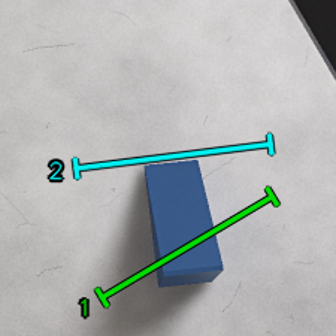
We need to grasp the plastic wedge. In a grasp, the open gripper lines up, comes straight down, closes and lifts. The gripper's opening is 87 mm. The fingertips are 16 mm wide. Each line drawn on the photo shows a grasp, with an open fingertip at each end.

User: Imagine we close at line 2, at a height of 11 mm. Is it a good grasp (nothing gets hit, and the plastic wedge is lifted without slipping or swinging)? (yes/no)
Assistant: no
